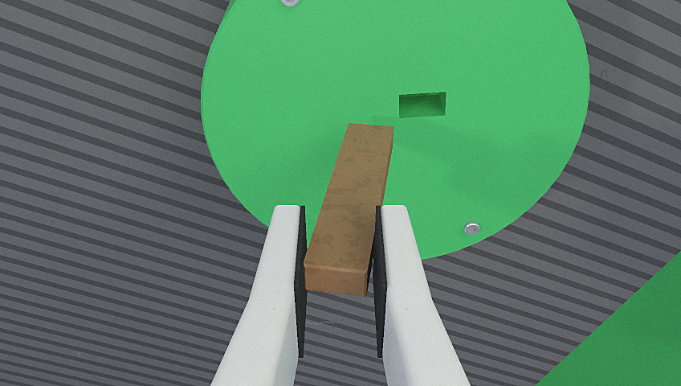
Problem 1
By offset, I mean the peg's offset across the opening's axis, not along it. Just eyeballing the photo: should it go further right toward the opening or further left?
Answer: It should go further right.
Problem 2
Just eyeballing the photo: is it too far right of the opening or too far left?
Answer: It's too far left.
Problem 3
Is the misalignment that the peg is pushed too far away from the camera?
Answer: Yes
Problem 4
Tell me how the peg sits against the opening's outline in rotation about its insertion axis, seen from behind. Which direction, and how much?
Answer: Clockwise, 4 degrees
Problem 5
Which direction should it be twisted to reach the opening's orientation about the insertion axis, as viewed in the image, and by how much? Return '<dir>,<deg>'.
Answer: counterclockwise,4
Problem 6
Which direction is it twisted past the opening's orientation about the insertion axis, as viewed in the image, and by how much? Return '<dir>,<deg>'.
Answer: clockwise,4
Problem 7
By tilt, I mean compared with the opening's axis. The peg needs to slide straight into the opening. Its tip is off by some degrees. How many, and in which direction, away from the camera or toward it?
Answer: 5 degrees, away from the camera.
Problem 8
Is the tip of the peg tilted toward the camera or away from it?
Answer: away
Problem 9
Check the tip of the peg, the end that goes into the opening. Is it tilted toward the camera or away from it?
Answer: Away from it
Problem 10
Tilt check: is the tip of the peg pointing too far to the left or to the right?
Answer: right
